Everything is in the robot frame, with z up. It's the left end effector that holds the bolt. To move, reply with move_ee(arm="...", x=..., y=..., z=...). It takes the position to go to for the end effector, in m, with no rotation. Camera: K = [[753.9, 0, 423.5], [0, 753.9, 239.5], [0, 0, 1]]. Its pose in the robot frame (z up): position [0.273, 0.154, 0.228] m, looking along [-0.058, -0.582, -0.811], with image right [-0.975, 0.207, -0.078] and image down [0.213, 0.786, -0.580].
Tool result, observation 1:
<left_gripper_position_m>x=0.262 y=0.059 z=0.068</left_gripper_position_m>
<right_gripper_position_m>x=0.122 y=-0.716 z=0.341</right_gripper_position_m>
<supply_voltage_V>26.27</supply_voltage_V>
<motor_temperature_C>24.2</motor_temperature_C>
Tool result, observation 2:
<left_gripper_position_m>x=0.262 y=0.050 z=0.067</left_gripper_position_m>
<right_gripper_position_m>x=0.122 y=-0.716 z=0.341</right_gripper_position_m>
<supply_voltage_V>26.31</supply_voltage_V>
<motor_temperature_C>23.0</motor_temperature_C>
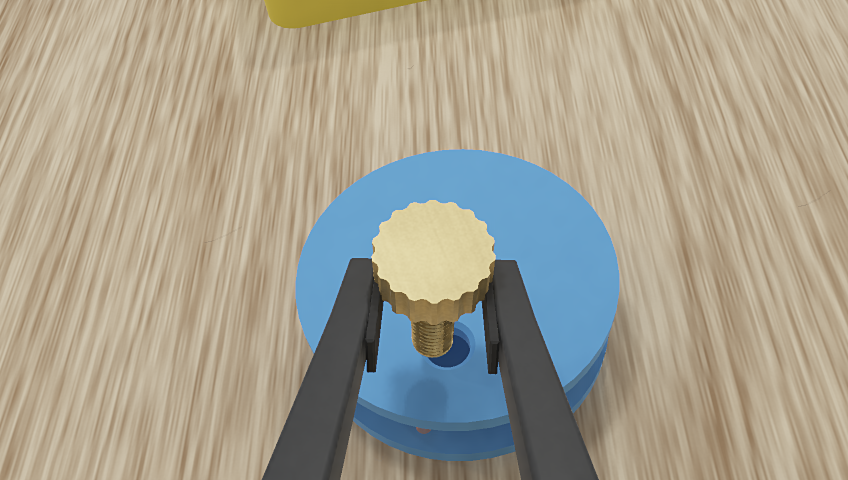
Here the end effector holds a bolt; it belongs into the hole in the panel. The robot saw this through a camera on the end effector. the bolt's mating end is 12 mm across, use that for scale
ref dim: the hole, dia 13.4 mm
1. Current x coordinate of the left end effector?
0.262
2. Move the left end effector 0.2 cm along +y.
move_ee(arm="left", x=0.262, y=0.052, z=0.067)
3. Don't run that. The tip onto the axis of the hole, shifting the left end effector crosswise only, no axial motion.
move_ee(arm="left", x=0.258, y=0.048, z=0.067)
